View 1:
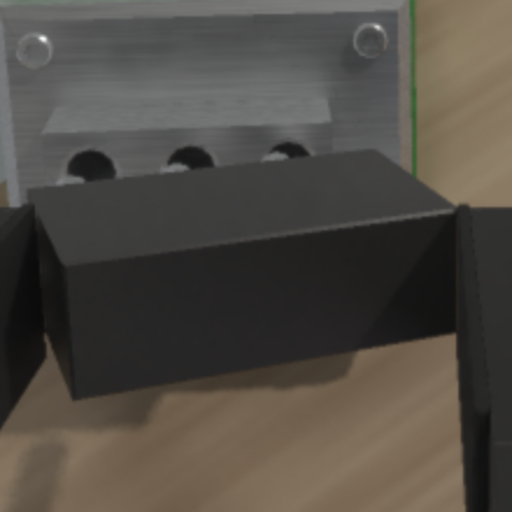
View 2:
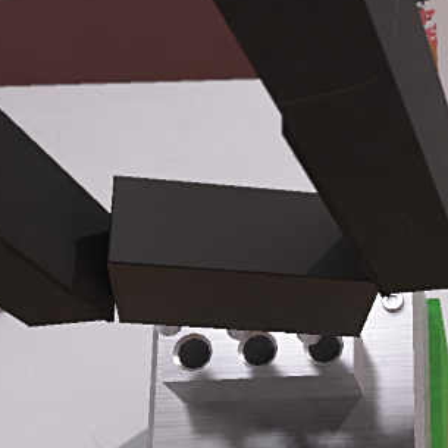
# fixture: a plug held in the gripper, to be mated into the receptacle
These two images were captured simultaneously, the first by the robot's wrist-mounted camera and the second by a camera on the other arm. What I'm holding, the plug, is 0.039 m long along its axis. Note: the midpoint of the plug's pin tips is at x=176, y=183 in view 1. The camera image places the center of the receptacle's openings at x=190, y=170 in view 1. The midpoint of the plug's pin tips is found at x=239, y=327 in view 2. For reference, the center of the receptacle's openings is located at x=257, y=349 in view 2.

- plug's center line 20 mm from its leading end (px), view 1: x=221, y=237
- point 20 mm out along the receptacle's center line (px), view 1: x=181, y=223
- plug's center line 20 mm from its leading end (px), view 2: x=244, y=282
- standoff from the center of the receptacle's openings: 8.2 mm
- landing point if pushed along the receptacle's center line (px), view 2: x=251, y=344
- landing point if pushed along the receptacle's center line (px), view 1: x=180, y=163

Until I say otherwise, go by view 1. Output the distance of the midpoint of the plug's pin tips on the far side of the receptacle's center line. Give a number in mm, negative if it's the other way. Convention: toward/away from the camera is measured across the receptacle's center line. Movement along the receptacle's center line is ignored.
-0.7

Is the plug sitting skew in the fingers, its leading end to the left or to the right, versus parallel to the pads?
left

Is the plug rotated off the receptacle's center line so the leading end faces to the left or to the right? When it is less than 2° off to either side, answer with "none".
left

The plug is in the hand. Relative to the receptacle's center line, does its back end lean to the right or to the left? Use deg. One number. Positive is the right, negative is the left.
+16.2

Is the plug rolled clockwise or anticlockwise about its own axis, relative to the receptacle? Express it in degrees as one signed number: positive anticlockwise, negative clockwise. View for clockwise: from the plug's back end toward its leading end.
-0.5

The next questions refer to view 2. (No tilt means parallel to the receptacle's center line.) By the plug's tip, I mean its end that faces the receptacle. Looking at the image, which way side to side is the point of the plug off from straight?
Left

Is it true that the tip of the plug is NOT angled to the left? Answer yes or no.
no
